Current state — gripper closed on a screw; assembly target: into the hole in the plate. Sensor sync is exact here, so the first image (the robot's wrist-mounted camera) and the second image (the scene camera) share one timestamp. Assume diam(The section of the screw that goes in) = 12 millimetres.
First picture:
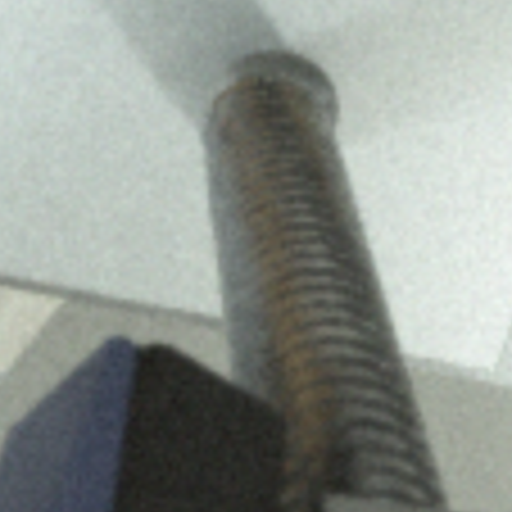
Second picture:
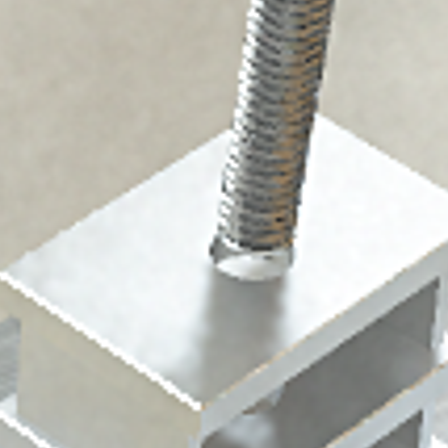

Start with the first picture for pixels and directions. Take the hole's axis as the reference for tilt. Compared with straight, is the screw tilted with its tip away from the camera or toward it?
It's tilted with its tip away from the camera.
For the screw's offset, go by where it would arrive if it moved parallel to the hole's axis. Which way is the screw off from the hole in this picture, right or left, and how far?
Left, 0.8 mm
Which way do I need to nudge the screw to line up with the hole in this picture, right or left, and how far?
Right, 0.8 mm
